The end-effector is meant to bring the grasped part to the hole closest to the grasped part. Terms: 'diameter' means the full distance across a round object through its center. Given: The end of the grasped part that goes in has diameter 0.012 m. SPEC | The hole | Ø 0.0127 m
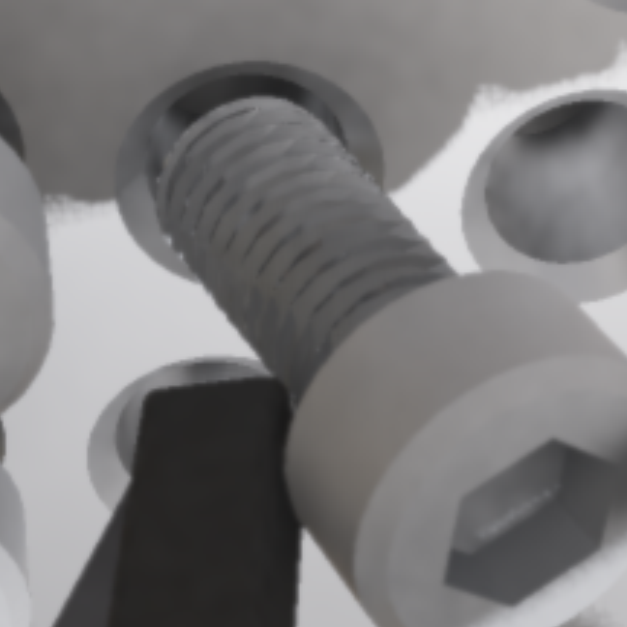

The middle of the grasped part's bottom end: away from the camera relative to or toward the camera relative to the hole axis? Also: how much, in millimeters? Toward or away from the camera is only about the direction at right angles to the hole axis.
Toward, 1 mm
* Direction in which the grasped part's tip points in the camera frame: [-0.51, -0.57, 0.65]
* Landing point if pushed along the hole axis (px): (239,164)
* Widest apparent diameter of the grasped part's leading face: 188 px
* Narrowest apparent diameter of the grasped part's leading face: 150 px
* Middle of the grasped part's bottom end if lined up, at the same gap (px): (254,196)
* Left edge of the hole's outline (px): (149,200)
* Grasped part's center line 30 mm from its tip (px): (478,460)
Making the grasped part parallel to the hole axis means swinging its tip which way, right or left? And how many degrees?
Right, 17°
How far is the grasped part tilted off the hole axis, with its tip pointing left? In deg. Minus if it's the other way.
17
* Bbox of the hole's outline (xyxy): [147, 90, 352, 264]
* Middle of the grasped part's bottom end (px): (243,180)
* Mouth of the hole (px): (251,180)
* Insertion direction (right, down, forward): [-0.23, -0.64, 0.73]
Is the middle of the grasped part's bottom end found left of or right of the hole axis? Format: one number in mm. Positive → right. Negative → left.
0
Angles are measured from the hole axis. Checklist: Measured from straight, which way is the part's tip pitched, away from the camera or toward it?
The tip is pitched 2° toward the camera.
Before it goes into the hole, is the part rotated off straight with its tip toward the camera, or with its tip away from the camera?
It's rotated with its tip toward the camera.
